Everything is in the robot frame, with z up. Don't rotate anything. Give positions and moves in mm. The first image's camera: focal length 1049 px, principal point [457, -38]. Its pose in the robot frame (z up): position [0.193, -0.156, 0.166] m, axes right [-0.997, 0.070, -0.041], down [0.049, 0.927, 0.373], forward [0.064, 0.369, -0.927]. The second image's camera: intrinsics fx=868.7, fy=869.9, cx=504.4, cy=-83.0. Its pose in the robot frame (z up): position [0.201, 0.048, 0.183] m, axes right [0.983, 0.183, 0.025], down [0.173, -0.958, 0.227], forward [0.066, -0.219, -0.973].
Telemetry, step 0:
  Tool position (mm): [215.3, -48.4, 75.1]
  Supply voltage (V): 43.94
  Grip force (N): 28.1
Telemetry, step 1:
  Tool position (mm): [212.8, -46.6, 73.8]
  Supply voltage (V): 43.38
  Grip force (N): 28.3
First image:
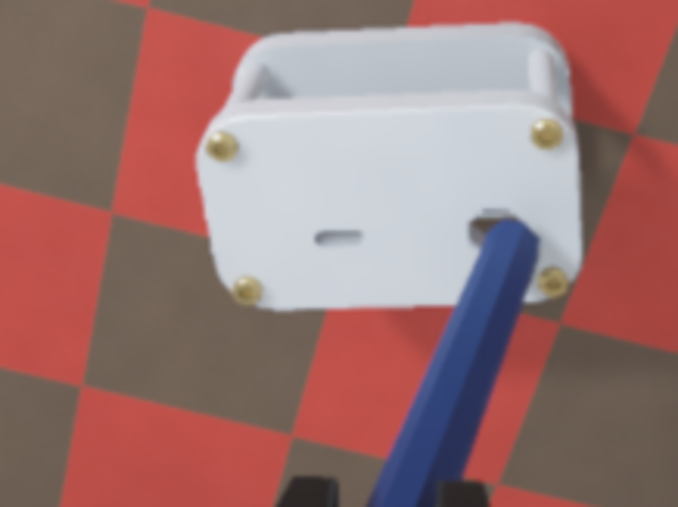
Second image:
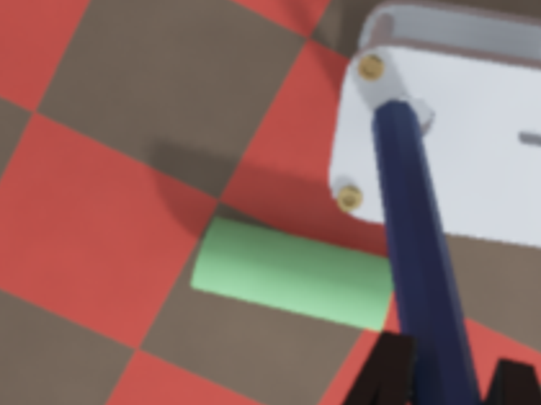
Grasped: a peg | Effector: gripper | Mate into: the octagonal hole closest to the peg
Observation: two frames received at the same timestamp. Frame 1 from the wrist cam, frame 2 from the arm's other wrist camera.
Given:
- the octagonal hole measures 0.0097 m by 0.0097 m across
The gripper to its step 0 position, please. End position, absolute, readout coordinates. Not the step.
[215.3, -48.4, 75.1]
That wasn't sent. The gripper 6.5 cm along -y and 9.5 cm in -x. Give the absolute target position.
[117.8, -111.6, 73.8]
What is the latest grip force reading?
28.3 N
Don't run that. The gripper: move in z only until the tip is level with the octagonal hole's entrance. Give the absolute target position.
[212.8, -46.6, 71.6]
